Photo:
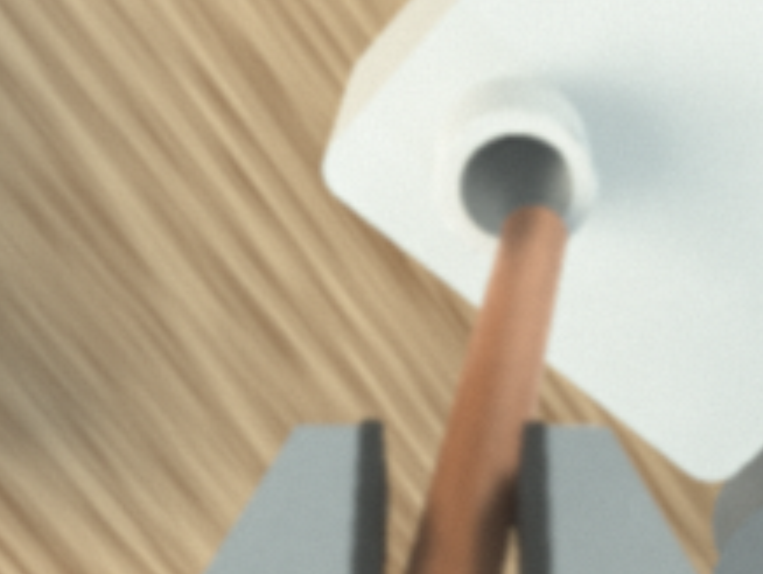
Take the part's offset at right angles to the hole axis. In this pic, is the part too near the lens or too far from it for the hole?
Too far
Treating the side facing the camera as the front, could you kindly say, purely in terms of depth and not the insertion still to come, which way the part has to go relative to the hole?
Toward the front
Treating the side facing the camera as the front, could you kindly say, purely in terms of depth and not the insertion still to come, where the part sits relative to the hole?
Behind it
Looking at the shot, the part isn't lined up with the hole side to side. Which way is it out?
Right
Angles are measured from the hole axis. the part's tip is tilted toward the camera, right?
yes
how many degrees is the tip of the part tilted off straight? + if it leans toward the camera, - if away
+7°
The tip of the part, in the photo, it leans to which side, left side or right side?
right
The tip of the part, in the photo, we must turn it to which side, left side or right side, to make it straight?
left
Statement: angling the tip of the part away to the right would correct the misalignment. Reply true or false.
false
